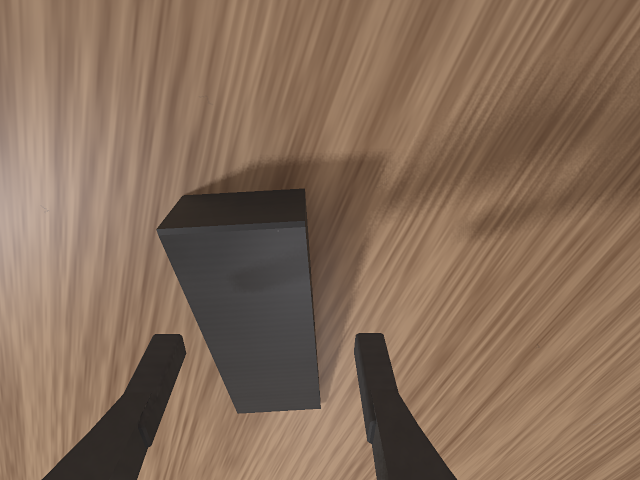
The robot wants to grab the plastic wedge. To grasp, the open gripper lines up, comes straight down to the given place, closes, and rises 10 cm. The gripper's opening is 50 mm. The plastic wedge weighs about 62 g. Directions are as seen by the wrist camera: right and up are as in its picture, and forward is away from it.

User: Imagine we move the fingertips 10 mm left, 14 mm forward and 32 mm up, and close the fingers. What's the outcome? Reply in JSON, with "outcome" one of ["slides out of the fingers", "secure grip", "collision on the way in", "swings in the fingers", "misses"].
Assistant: {"outcome": "secure grip"}

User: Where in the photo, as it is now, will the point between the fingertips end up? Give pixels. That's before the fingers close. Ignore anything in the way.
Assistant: (246, 237)
